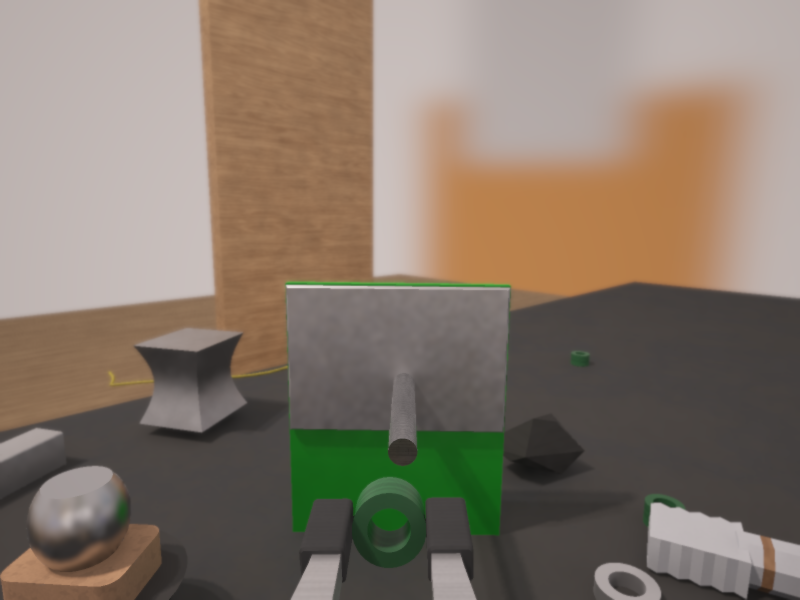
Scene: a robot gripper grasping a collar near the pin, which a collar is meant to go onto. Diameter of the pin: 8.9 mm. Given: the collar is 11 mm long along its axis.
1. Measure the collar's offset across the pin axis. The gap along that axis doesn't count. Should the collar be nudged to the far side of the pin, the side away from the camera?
No

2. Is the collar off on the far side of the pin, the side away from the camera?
Yes

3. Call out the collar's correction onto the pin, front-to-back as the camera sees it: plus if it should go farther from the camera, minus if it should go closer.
-1 mm

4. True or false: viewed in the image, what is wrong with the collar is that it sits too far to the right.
False

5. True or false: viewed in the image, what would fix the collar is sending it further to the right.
True

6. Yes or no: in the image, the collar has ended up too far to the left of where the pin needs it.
Yes

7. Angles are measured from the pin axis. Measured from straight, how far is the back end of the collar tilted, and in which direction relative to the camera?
11°, toward the camera

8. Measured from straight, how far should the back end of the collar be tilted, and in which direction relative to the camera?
11°, away from the camera

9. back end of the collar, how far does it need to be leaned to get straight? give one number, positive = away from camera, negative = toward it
+11°
